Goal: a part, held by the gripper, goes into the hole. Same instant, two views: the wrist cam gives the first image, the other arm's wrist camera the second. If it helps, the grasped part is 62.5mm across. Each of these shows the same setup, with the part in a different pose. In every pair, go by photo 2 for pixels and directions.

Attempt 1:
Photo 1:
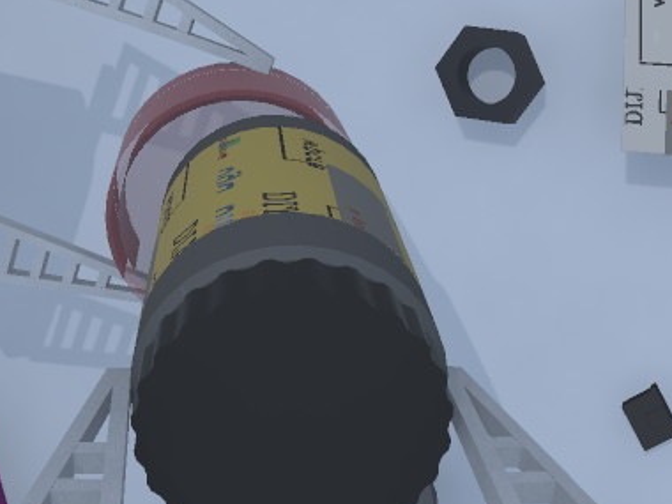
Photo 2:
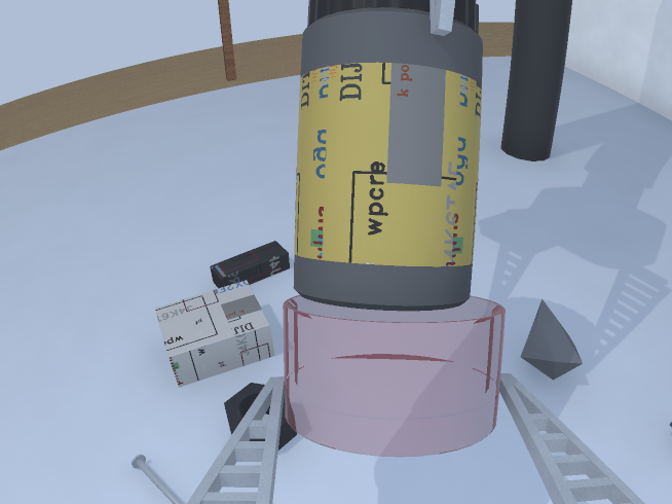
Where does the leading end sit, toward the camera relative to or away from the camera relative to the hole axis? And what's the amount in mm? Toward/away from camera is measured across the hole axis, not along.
Away, 8.2 mm
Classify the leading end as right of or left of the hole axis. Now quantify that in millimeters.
Left, 4.5 mm
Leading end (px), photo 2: (381, 295)
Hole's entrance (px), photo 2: (394, 302)

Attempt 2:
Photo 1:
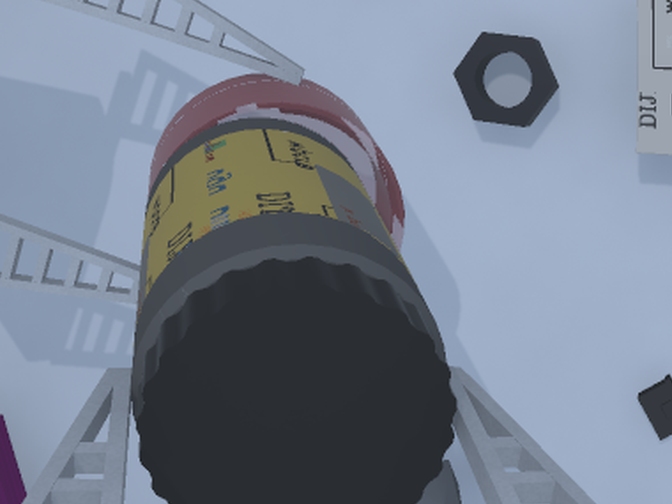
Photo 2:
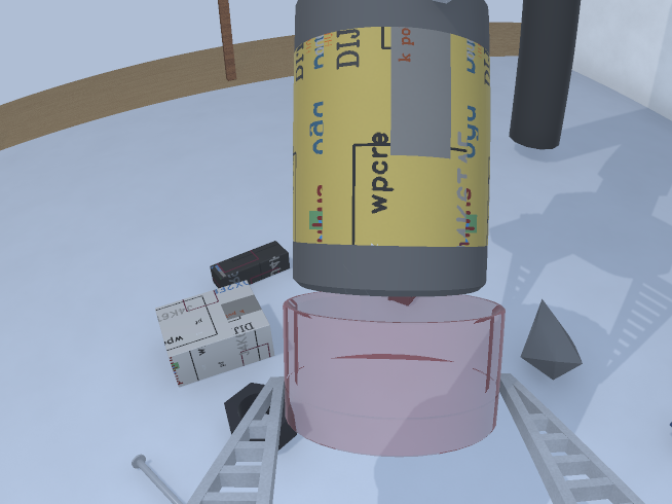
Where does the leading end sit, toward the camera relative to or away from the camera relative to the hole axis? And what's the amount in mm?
Toward, 7.9 mm
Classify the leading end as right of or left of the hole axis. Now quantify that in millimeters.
Left, 1.7 mm
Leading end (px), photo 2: (389, 284)
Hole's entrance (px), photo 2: (394, 302)

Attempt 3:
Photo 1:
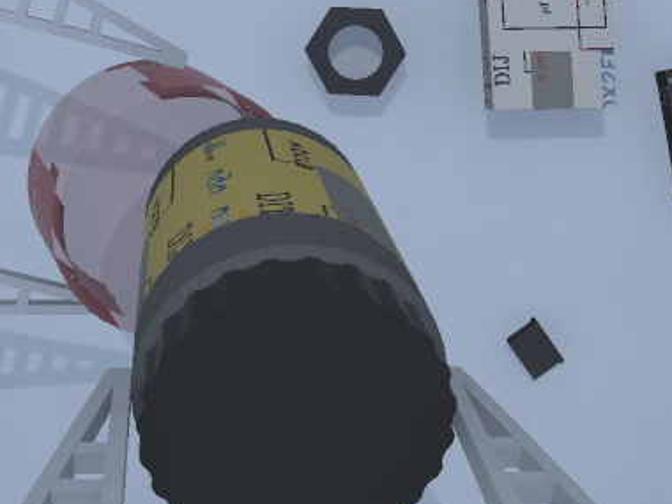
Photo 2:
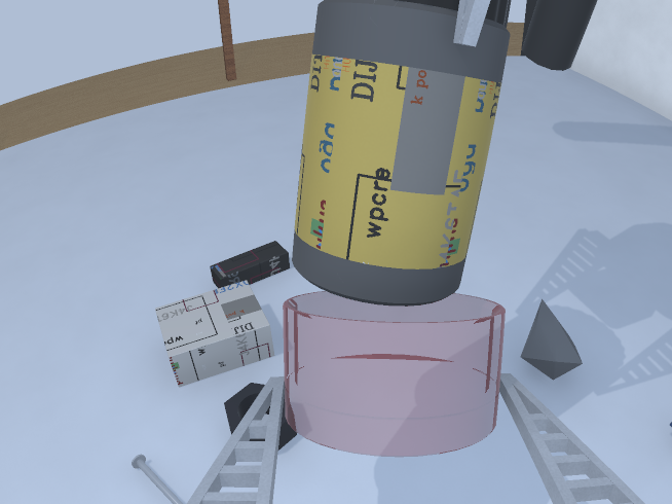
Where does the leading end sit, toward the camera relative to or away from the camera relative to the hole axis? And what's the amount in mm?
Away, 16.9 mm
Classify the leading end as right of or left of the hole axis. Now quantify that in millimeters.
Left, 6.7 mm
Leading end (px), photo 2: (376, 270)
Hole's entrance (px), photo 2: (394, 302)
